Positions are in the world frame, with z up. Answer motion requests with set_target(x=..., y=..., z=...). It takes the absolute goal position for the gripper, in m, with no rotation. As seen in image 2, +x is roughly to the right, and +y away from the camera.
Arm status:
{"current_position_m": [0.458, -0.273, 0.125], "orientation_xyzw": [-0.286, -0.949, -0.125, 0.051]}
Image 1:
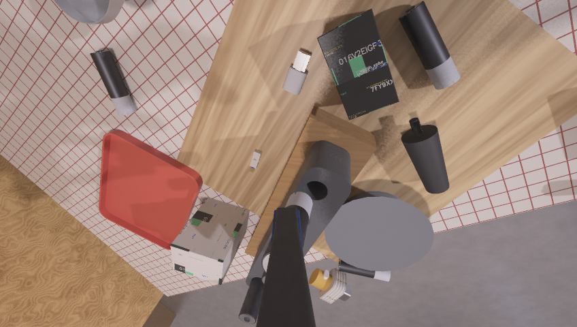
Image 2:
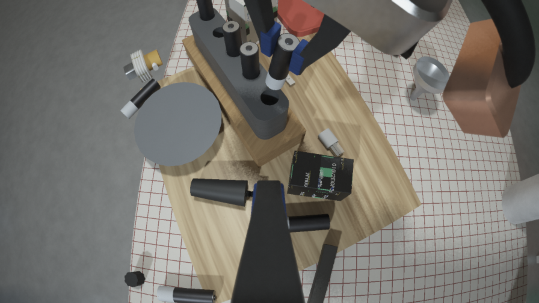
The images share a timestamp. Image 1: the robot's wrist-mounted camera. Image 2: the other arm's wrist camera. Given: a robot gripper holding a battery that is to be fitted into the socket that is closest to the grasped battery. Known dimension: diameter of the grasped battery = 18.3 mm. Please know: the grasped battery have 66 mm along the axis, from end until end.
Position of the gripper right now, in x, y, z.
[0.458, -0.273, 0.125]
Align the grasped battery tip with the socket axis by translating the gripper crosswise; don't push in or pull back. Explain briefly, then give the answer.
Now at [0.458, -0.273, 0.125]
Move by [-0.005, -0.009, 0.000]
x: 0.458 - 0.005 = 0.453
y: -0.273 - 0.009 = -0.282
z: 0.125 + 0.000 = 0.125
So: set_target(x=0.453, y=-0.282, z=0.125)
